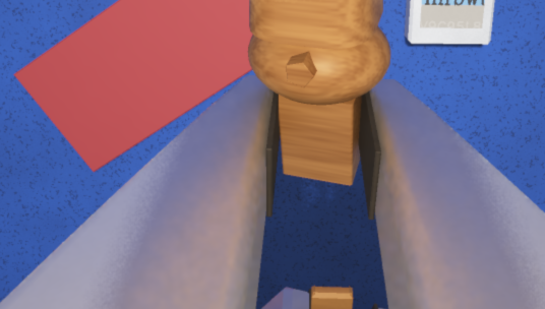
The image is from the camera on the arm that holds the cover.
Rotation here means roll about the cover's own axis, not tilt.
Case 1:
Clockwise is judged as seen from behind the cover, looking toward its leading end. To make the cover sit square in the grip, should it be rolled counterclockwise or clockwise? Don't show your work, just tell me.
counterclockwise
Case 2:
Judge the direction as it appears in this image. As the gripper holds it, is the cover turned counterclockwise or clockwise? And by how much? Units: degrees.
15° clockwise
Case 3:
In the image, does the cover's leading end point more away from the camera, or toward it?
away
